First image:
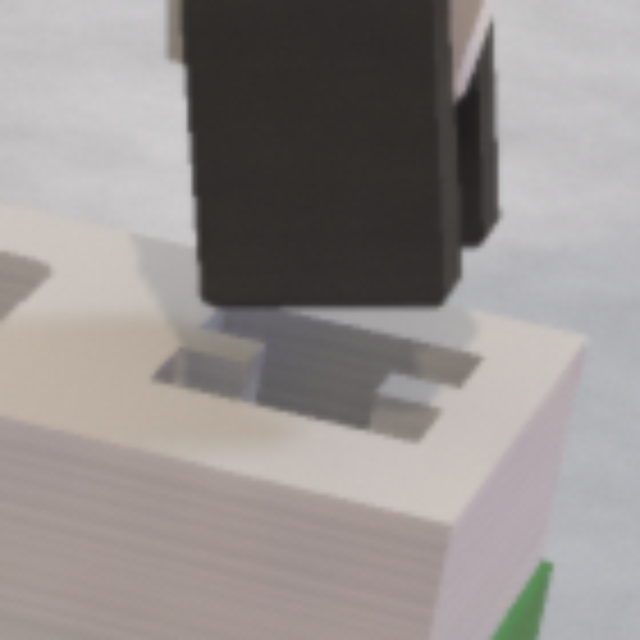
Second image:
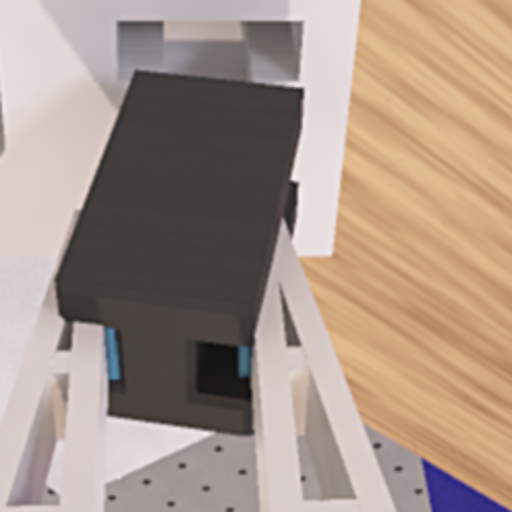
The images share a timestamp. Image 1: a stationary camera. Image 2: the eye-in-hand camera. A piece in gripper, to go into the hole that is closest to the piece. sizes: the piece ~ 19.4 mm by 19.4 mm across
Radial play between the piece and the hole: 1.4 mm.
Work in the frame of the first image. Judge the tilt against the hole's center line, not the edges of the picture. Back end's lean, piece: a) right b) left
b

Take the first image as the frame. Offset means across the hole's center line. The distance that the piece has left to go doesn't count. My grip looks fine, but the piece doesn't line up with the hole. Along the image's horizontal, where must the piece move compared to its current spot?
To the left of it.

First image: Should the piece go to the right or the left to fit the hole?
It should go to the left.

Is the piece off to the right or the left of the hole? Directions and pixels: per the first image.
It's off to the right.
